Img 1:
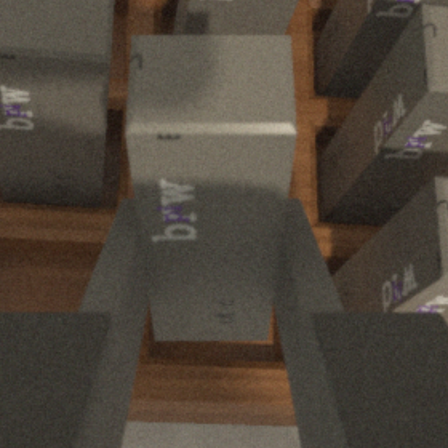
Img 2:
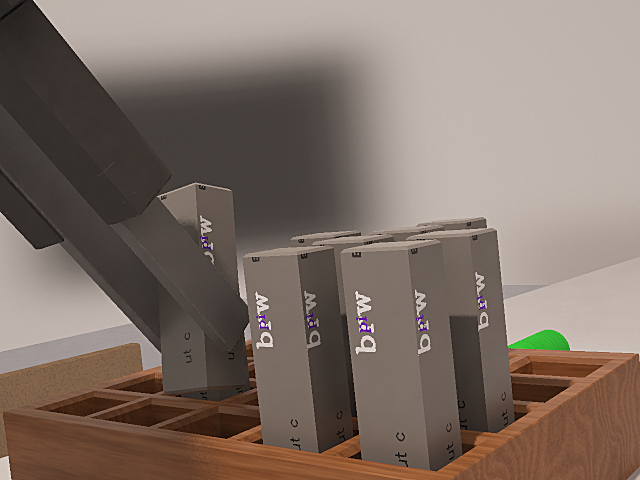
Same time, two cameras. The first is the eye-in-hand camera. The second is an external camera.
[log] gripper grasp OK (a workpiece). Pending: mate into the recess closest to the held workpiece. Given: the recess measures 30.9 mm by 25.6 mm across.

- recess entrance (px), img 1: [219, 301]
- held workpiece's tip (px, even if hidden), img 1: [211, 303]
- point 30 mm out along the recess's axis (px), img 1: [243, 263]
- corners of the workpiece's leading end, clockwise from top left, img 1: [162, 270], [260, 270], [262, 338], [159, 338]
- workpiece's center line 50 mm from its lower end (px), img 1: [211, 166]
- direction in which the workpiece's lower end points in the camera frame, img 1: [0.00, 0.51, 0.86]
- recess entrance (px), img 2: [222, 420]
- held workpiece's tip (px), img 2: [204, 390]
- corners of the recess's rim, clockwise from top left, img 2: [164, 427], [218, 407], [279, 414], [226, 436]
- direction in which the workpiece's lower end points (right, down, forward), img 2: [0.09, 0.98, -0.20]
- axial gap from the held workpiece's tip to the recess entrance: 1.12 cm
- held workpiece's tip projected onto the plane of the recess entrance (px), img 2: [208, 422]
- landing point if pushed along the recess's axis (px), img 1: [203, 315]

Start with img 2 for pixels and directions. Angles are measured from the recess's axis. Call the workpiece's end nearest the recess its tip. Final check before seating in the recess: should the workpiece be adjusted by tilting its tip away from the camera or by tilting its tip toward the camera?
It should be adjusted by tilting its tip 14° away from the camera.

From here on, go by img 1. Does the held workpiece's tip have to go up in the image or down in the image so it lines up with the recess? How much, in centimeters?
up, 0.33 cm

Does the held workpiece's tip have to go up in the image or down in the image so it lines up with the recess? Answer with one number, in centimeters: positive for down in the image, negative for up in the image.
-0.33

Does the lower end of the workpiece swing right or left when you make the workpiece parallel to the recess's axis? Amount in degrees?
left, 8°
